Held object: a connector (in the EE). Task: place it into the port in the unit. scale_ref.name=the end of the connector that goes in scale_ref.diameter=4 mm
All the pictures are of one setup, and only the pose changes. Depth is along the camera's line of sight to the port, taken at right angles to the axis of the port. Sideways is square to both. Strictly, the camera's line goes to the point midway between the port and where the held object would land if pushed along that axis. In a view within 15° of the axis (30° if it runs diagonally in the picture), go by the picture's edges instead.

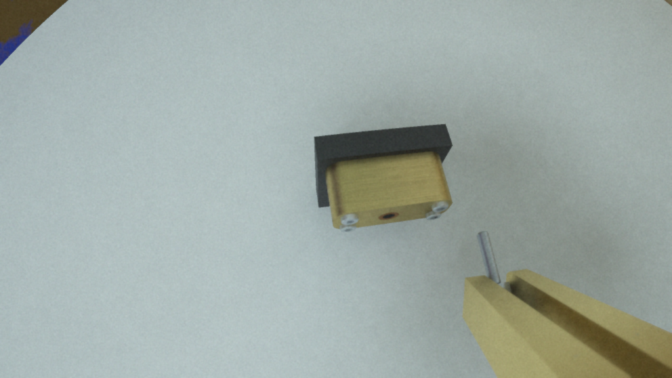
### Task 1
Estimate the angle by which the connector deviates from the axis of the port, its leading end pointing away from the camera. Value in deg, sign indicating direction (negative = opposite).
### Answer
-1
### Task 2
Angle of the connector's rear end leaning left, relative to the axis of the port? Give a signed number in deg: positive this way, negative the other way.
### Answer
0
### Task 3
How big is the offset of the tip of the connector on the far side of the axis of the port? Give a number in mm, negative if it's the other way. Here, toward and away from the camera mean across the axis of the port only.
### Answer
-6
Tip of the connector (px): [482, 232]
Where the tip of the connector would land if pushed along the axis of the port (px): [469, 189]

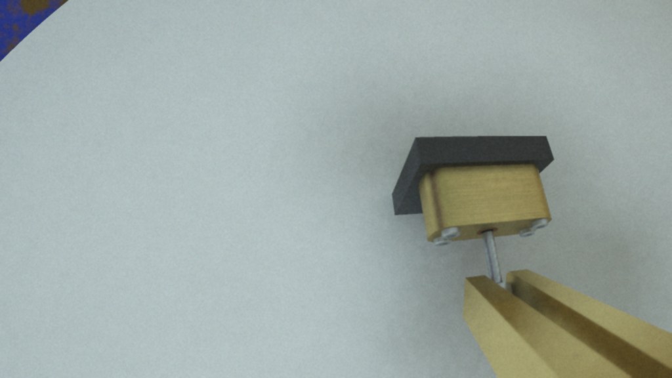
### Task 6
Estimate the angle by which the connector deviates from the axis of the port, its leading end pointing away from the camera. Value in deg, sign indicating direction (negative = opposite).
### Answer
0
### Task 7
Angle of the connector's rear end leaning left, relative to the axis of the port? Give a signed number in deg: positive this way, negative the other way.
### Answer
0
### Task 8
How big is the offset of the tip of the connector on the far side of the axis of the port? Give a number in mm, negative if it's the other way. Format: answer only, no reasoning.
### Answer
0
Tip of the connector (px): [487, 231]
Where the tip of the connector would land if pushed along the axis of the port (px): [487, 231]

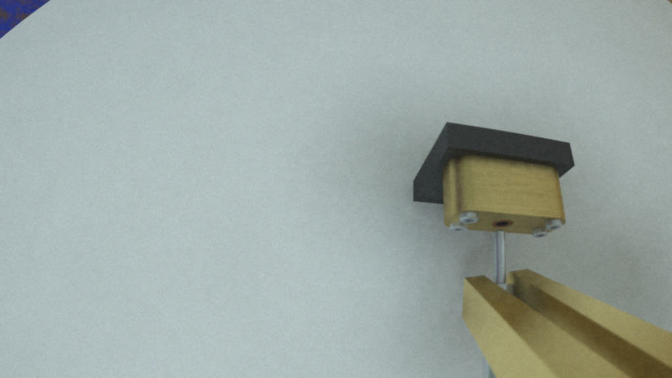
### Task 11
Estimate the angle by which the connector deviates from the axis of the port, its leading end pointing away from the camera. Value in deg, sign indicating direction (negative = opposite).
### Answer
-3
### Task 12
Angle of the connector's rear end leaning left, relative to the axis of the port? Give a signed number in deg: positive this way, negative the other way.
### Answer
2
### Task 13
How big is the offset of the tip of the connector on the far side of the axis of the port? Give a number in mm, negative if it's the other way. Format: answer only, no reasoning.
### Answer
-2
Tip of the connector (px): [499, 230]
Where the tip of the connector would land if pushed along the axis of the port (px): [498, 222]
